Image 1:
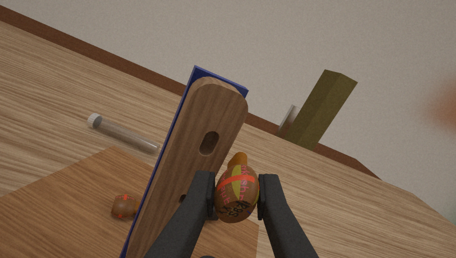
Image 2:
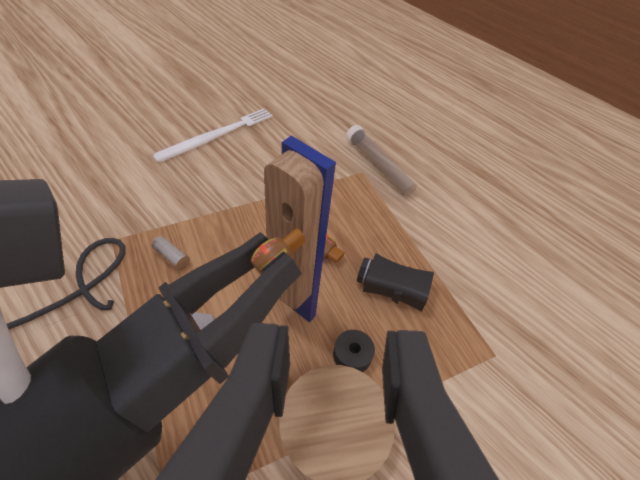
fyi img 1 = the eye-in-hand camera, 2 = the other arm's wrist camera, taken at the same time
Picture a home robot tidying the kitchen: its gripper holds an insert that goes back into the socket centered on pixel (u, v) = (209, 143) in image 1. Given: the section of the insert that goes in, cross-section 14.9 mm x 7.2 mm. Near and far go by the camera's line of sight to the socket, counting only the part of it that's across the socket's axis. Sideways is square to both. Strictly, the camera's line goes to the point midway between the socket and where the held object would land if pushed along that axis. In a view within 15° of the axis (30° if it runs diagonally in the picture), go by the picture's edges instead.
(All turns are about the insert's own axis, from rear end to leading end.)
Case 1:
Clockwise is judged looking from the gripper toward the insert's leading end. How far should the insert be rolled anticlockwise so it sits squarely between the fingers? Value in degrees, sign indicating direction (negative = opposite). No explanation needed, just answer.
30

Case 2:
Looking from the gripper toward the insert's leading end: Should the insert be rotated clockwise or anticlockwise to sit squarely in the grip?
anticlockwise

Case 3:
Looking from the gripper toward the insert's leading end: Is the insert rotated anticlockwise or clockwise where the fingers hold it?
clockwise

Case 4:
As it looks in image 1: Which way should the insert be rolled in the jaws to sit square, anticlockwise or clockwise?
anticlockwise
